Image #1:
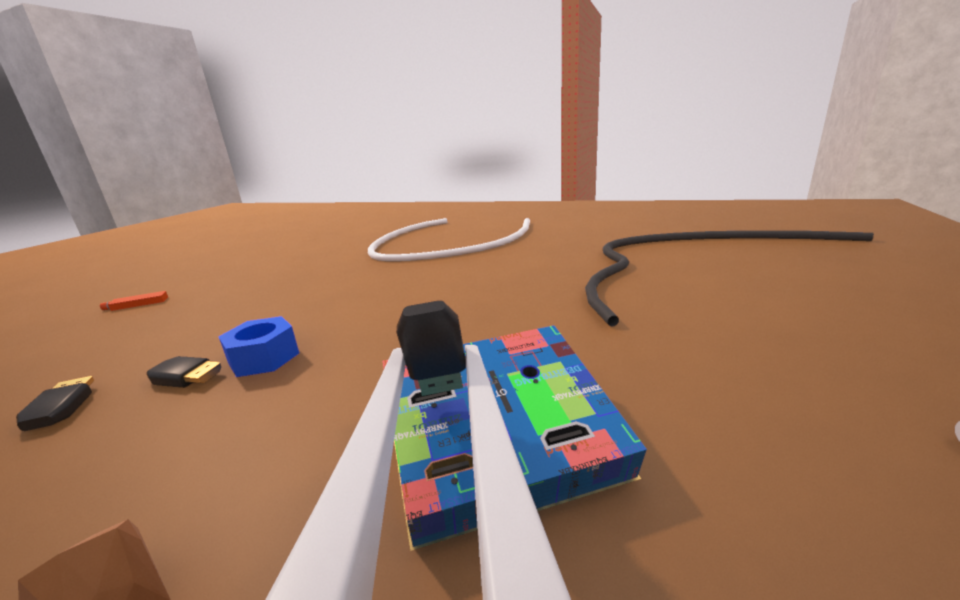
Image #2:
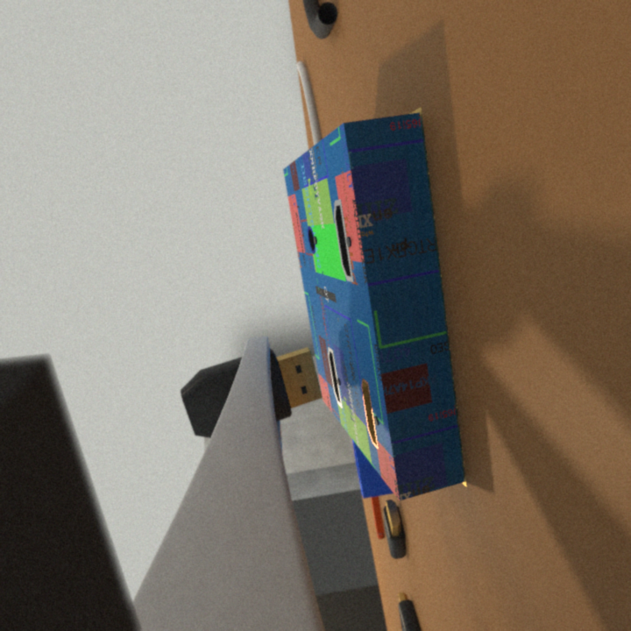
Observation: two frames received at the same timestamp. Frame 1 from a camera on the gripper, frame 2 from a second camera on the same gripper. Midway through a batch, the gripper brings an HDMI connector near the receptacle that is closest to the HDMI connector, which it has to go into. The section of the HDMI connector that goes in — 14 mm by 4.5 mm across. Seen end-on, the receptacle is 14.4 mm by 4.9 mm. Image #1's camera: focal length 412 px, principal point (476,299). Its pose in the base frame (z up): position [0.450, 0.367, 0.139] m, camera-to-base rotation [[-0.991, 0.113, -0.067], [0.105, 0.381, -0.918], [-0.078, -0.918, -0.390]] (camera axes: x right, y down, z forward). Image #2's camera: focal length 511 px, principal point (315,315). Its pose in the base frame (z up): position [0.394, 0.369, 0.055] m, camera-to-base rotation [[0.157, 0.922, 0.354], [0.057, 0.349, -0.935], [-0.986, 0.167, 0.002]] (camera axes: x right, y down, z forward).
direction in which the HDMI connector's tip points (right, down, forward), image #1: [0.11, 0.81, 0.58]
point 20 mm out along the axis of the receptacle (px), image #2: (262,393)
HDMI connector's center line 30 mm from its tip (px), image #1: (426,318)
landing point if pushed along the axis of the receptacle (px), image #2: (335,366)
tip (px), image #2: (314,371)
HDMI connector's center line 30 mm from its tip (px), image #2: (203,407)

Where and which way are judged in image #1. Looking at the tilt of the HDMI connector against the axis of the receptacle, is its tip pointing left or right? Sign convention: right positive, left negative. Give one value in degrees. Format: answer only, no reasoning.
5.3
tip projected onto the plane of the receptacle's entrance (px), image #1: (443,399)
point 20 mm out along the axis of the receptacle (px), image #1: (425,351)

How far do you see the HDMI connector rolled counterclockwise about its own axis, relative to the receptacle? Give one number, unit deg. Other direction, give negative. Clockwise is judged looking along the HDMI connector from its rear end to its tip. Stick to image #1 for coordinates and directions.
-8.0

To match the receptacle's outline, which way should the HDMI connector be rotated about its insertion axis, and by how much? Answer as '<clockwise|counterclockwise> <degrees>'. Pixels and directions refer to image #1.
counterclockwise 8.0

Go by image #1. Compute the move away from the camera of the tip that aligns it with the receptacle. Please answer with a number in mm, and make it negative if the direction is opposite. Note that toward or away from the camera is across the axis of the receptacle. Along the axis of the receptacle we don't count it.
3

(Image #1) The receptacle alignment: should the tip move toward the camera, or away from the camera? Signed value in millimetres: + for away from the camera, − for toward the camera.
3

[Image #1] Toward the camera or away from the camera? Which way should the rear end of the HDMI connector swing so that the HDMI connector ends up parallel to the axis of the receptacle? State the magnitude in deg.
away, 0.7 degrees

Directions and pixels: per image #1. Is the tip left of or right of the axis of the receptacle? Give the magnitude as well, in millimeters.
right, 4 mm
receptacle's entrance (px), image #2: (334,376)
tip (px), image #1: (442,387)
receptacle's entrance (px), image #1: (431,394)
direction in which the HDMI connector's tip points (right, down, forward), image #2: [0.94, -0.29, 0.17]
